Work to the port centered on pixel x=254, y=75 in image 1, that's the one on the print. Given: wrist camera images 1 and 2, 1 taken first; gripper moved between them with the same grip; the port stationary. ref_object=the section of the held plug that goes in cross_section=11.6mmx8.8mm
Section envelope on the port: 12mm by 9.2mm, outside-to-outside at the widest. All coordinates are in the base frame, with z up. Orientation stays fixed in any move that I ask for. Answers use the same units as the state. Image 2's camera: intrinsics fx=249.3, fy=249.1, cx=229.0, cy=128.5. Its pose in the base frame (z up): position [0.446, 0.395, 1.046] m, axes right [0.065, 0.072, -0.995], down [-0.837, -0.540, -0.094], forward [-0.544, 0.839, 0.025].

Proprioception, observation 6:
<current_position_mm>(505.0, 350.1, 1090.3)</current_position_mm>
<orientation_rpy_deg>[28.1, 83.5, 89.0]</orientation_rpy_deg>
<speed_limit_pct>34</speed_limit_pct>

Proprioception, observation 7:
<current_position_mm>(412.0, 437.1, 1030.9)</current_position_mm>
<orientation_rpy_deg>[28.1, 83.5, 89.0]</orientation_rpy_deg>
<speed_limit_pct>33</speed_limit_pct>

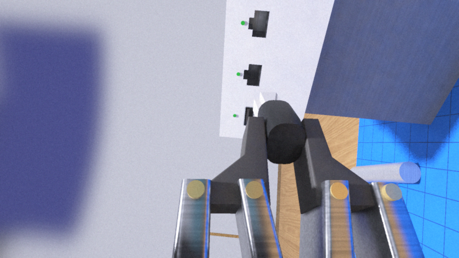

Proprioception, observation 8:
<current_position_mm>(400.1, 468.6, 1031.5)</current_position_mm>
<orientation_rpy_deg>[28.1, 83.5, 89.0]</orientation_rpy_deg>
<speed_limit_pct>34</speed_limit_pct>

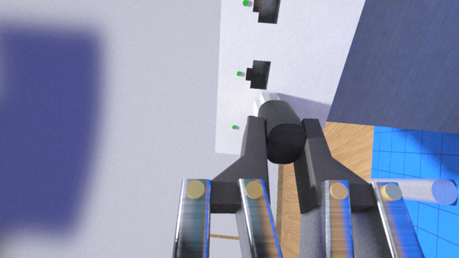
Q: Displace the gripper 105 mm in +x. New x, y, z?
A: (505.1, 468.6, 1031.5)
